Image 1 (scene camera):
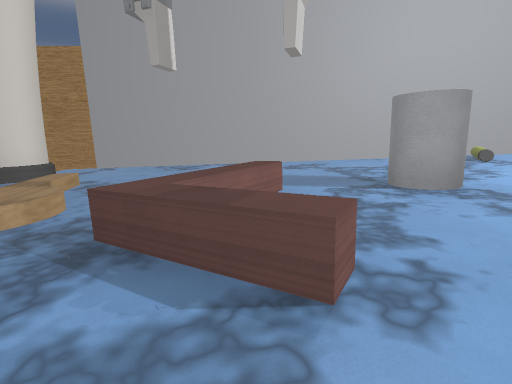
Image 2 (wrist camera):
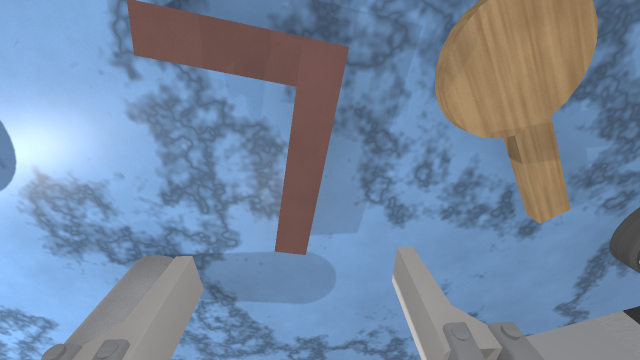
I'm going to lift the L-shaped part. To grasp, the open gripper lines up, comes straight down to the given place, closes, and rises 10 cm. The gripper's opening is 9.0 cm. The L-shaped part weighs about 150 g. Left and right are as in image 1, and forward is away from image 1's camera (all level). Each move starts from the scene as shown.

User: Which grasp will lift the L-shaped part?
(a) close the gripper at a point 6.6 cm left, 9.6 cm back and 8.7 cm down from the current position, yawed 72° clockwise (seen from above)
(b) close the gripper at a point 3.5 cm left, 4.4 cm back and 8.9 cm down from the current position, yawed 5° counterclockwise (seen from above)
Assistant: (b)
